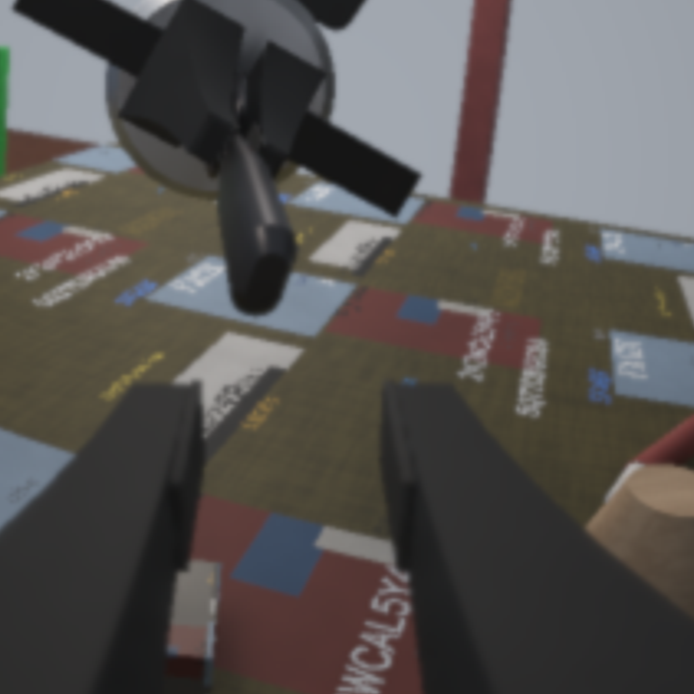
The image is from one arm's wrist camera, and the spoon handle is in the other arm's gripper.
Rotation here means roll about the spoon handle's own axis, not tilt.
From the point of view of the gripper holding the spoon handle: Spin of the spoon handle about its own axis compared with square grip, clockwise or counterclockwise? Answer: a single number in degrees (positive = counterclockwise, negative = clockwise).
-11
